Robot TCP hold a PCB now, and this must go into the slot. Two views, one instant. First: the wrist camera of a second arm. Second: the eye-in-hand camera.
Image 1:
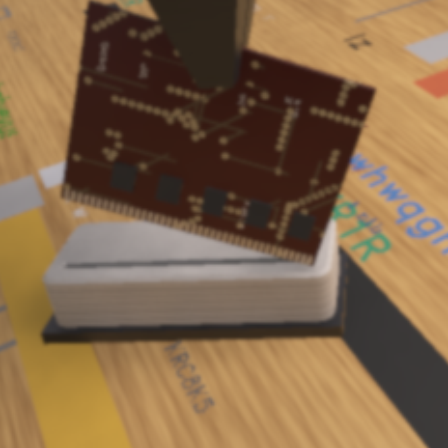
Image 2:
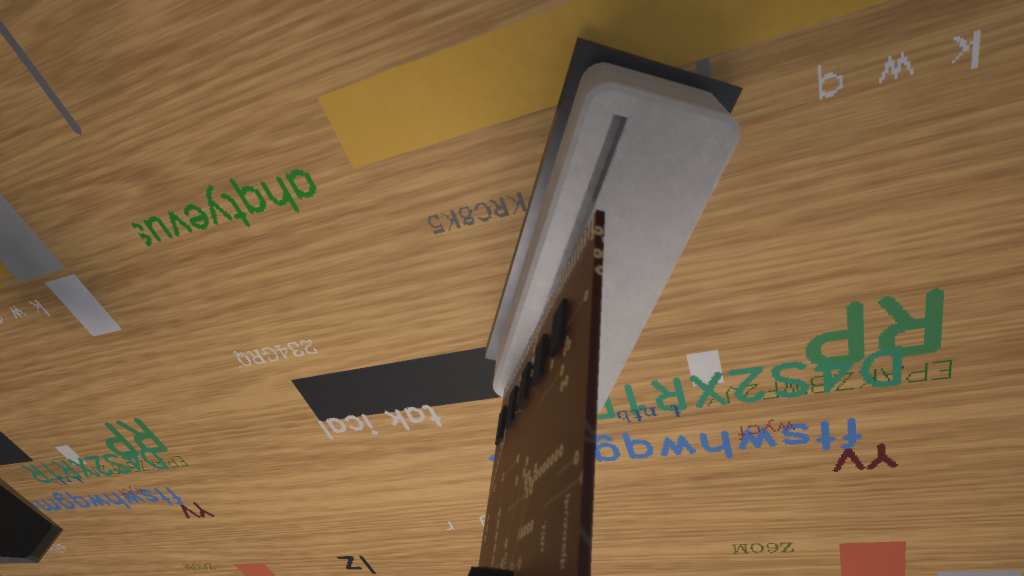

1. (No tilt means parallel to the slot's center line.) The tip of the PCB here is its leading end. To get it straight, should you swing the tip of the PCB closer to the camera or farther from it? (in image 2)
farther
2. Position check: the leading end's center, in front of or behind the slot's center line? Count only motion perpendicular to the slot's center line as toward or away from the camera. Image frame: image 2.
Behind
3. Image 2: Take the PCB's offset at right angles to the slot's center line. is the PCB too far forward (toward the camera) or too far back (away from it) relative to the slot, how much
too far back, 4 mm
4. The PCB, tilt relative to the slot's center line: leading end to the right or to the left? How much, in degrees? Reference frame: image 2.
Right, 4 degrees
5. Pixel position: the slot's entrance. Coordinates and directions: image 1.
x=185, y=262
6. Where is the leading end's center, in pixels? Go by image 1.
x=190, y=232
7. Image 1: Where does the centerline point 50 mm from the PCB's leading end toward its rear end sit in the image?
x=224, y=94
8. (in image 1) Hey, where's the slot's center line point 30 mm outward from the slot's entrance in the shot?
x=169, y=185
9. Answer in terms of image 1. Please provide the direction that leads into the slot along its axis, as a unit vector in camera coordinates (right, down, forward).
[0.05, 0.88, 0.47]
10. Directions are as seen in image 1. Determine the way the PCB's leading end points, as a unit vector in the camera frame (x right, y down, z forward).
[-0.31, 0.84, 0.44]
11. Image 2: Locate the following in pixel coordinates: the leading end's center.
x=541, y=322
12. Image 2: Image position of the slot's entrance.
x=562, y=275
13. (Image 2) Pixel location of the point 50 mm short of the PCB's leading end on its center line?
x=515, y=555
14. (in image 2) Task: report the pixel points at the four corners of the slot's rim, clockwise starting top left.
x=613, y=117, x=626, y=121, x=526, y=386, x=516, y=384
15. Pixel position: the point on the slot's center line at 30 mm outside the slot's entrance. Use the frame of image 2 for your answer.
x=563, y=354
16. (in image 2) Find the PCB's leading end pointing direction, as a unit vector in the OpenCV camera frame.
[0.13, -0.82, 0.56]
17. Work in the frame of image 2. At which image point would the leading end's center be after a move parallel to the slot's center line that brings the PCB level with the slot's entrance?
x=542, y=287
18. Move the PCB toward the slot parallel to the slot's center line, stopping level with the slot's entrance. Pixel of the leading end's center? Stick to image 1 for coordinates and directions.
x=198, y=268
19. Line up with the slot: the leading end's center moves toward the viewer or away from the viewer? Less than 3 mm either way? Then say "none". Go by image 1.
Away
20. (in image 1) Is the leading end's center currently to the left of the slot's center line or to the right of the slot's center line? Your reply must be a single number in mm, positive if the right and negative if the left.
3
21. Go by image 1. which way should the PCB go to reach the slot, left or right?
left
